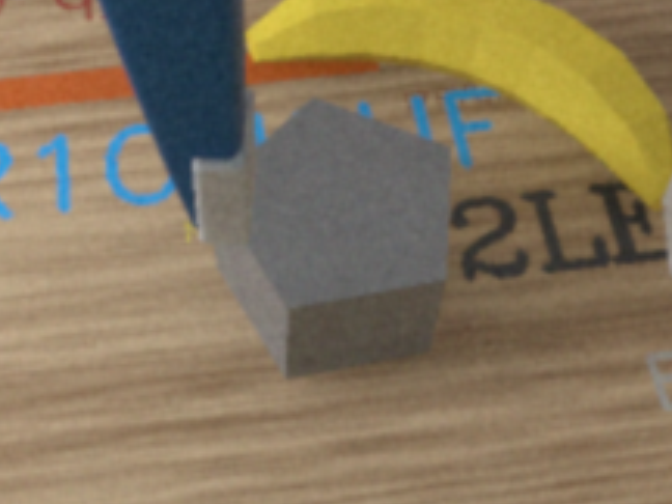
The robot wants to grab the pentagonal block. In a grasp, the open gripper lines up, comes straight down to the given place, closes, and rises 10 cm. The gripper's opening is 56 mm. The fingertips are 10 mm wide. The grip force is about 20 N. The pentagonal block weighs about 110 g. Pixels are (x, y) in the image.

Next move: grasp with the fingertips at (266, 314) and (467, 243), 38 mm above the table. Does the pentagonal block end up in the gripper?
Yes
